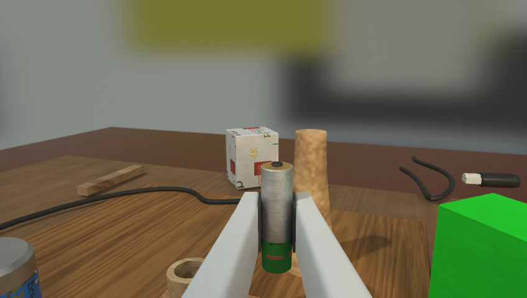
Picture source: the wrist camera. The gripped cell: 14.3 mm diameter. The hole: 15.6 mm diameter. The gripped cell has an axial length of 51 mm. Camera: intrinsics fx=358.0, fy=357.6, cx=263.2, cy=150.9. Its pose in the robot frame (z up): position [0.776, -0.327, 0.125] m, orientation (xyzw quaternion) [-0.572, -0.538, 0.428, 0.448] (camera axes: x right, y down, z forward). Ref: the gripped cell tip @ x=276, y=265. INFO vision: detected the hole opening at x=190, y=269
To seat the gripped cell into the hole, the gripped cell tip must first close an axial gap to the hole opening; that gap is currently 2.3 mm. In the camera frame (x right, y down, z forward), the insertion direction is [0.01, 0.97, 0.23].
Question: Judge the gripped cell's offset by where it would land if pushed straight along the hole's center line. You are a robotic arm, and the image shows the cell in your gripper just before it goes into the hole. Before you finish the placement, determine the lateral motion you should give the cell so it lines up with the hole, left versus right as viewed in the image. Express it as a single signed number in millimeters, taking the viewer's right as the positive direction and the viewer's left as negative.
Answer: -41.3 mm

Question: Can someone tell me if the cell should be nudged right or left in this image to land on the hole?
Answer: It should be nudged left.

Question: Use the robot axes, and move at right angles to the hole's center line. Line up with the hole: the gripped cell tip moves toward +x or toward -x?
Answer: -x

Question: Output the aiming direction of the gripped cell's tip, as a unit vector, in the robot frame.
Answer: [-0.02, 0.00, -1.00]

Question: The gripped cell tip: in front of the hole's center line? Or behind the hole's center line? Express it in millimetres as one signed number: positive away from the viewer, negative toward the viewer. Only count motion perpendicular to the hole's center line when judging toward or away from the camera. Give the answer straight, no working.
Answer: -5.3

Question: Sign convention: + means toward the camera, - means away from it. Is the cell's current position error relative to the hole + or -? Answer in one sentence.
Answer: The error is +.

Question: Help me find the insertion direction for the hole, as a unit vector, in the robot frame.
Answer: [0.00, 0.00, -1.00]

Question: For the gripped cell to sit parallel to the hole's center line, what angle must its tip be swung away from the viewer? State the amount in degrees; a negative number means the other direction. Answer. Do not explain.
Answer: -1

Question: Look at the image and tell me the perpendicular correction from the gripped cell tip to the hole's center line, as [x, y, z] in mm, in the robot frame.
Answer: [-3.5, -41.5, 0.0]

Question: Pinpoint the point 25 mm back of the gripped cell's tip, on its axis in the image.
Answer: x=276, y=217

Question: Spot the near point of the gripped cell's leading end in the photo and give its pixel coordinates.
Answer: x=278, y=274

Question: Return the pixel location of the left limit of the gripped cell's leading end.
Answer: x=261, y=266

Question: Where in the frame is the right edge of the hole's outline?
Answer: x=206, y=268

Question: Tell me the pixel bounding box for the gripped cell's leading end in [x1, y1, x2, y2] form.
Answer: [261, 257, 291, 274]

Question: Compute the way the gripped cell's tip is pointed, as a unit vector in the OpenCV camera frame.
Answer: [0.01, 0.97, 0.25]

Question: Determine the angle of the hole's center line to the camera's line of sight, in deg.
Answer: 59°

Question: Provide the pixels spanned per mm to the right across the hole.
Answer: 2.1

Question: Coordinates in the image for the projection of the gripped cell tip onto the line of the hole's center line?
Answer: x=190, y=264

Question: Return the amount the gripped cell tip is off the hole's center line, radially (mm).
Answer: 41.6 mm
